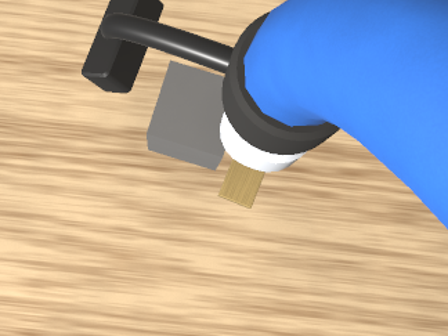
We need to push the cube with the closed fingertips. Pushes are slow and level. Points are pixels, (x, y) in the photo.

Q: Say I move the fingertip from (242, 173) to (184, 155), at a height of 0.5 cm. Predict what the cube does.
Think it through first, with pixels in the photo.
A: In the photo, it goes mostly left.
The center of mass is at (194, 118). Projected to the push's height, it's at (192, 125).
The push's line passes below the center of mass.
Pushing left, below the center of mass, turns it clockwise.
Answer: It slides, and turns clockwise by about 35° (seen from above).
